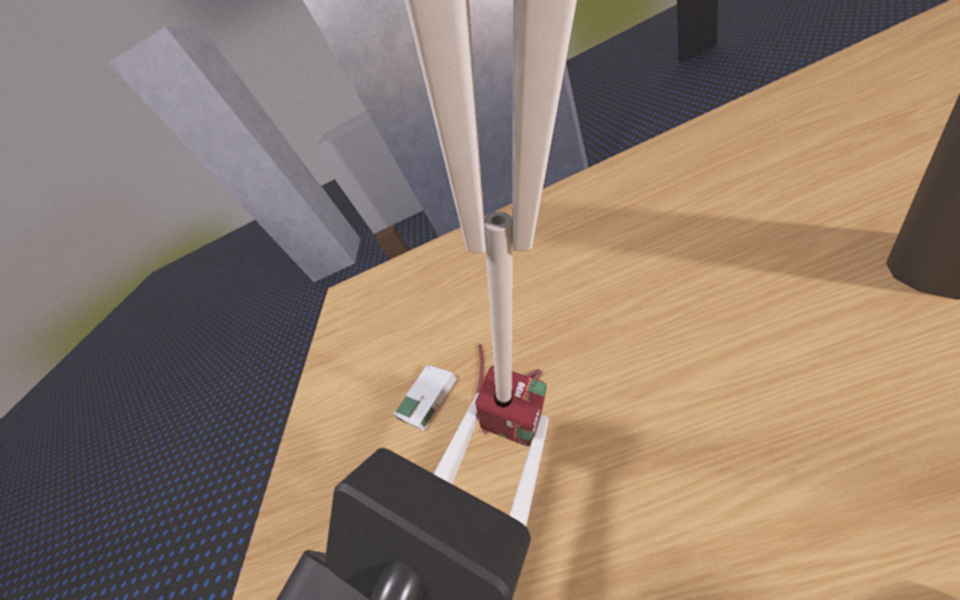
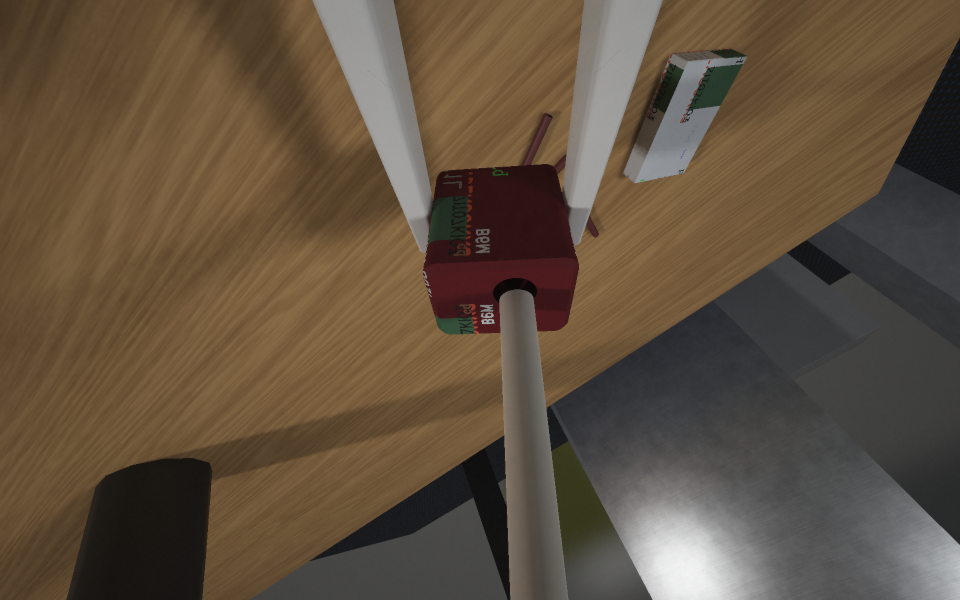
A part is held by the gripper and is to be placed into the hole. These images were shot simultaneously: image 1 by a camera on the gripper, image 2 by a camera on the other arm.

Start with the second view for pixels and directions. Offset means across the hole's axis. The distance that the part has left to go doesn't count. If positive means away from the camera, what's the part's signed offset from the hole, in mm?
+2 mm
